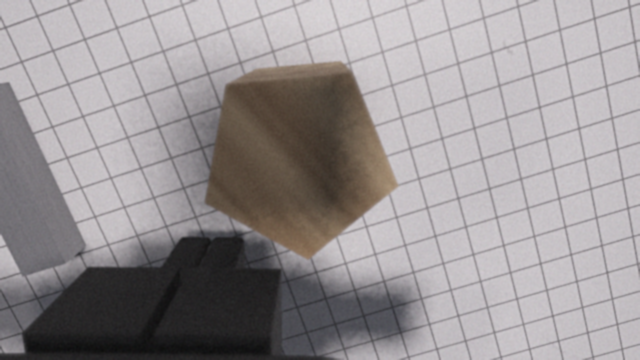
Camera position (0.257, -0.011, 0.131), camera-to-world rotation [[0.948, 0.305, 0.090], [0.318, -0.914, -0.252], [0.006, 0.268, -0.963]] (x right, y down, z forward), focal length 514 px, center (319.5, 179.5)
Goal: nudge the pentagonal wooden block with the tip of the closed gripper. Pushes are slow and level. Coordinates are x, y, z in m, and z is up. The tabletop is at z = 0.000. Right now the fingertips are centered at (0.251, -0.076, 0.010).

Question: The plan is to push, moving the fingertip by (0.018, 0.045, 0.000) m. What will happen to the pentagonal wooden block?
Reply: It slides, and turns counterclockwise by about 30° (seen from above).

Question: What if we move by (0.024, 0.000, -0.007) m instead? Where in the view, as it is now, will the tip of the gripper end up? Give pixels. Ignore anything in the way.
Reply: (303, 292)

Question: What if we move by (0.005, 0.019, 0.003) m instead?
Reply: (252, 221)
